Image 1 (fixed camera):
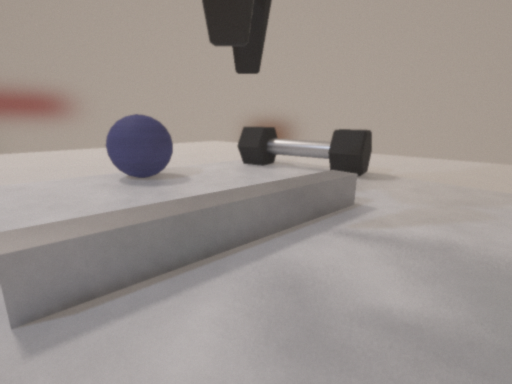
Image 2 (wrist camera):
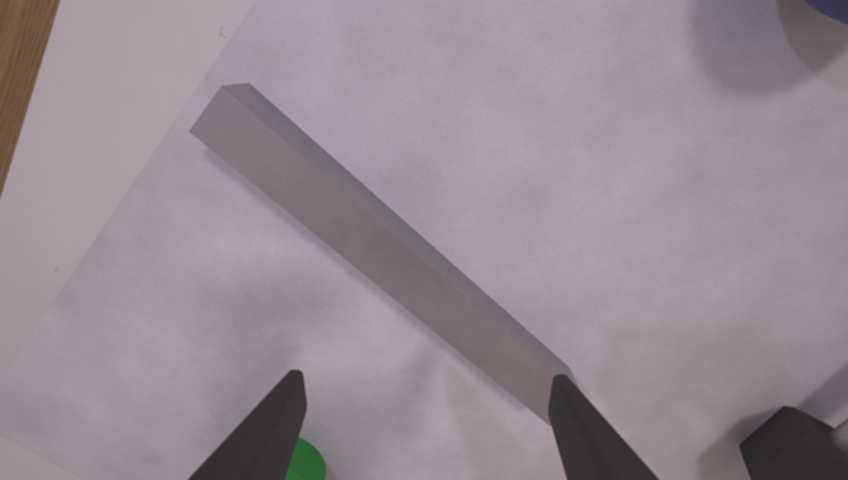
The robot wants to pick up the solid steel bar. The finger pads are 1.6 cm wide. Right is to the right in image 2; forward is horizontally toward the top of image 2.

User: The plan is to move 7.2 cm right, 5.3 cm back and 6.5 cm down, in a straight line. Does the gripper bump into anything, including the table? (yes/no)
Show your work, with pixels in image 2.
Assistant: Path of the gripper's tip: (427, 391) to (578, 381)
Height above the table: 9.7 cm to 3.2 cm
Nothing is in the way.
Answer: no
